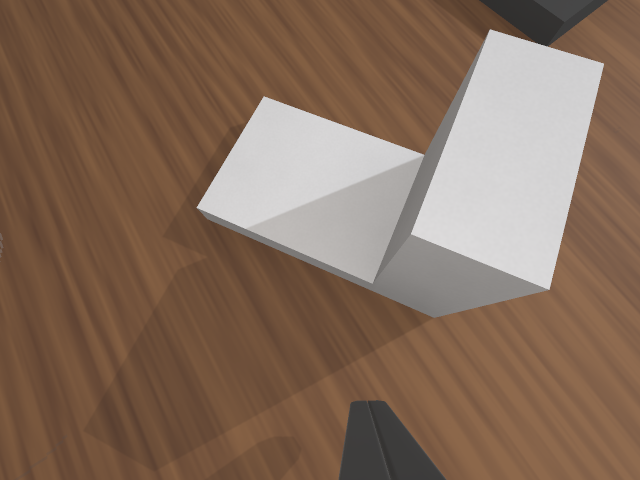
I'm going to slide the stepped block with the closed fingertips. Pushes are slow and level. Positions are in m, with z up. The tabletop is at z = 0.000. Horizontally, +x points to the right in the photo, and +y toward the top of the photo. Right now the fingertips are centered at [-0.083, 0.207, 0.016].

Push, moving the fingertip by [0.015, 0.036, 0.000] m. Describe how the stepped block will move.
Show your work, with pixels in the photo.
The push goes from [367, 409] to [415, 271].
In the photo, it goes mostly up.
The center of mass is at [399, 198]. Projected to the push's height, it's at [396, 205].
The push's line passes right of the center of mass.
Pushing up, right of the center of mass, turns it counterclockwise.
Answer: It slides, and turns counterclockwise by about 10° (seen from above).
